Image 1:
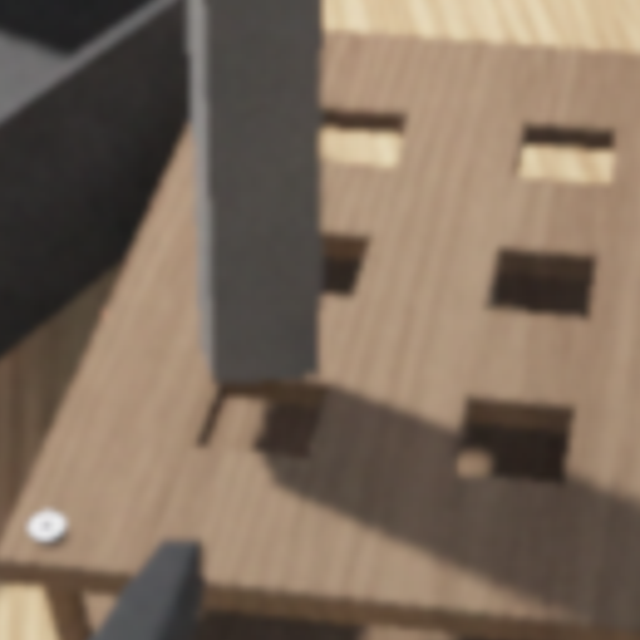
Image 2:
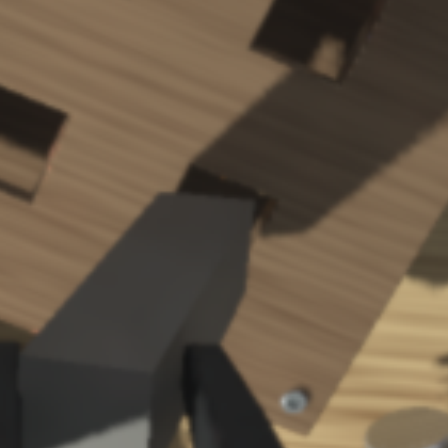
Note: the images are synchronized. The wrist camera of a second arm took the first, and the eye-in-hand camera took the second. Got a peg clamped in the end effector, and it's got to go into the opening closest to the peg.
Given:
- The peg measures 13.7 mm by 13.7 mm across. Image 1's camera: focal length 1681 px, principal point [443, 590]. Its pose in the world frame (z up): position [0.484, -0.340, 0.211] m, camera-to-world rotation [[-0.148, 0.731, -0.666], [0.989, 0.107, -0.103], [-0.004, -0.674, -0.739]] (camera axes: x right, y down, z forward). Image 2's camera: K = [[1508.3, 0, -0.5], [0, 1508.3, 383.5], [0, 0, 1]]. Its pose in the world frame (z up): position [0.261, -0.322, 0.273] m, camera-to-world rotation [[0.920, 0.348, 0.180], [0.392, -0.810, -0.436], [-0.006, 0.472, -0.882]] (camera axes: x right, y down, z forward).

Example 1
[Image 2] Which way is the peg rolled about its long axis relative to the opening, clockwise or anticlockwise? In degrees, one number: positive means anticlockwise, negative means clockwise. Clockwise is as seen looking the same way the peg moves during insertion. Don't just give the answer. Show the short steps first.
Across its tip, its midline runs from [156, 237] to [250, 247]
Matched to the opening, that would run from [161, 220] to [245, 264]
So it's rolled about 22° anticlockwise
So: 22

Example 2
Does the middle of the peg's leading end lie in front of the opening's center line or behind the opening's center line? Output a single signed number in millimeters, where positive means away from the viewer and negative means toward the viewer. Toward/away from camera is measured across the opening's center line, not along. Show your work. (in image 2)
Image 2: tip at [202, 242], opening at [212, 225]
Image 1: tip at [258, 359], opening at [263, 413]
Let g be the gap along the axis, d the offset away from image 2's camera, and s the offset to the right in image 2
s ≈ -2.0 mm
In image 2 it looks 1.9 mm out along the axis: 0.4 g + 0.92 d + 0.01 s = 1.9
In image 1 it looks 7.0 mm out along the axis: 0.75 g - 0.28 d - 0.6 s = 7.0
Solving: g = 7.3 mm, d = -1.1 mm
So: -1.1

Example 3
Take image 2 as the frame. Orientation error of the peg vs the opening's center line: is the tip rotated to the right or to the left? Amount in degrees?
right, 13 deg

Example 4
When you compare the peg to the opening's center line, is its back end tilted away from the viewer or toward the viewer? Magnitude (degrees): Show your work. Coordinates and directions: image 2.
Tip at [202, 242]
50 mm back along its center line: [130, 352]
If it were straight, that would be at [251, 409]
The difference has a component of 79.2 px toward the viewer
At about 7.58 px/mm, that's 79.2 / 7.58 = 10.4 mm
Its back end leans asin(10.4 / 50) = 12° that way, so its tip points away from the viewer
So: toward, 12 deg
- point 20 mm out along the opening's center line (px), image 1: [250, 291]
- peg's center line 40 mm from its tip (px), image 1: [255, 42]
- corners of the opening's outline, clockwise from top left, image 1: [222, 372], [328, 383], [306, 456], [196, 445]
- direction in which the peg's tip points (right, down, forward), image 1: [-0.05, 0.87, 0.50]
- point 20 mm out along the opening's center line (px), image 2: [229, 280]
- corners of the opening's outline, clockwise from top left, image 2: [190, 164], [278, 201], [233, 283], [147, 249]
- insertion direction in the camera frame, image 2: [0.01, -0.47, 0.88]
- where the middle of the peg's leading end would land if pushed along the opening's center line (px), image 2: [197, 223]
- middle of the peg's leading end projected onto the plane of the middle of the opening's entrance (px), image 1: [263, 402]

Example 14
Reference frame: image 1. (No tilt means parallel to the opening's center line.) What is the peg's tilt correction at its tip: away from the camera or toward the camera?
The tip needs 17° away from the camera.

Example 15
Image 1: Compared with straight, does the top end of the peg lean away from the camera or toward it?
away
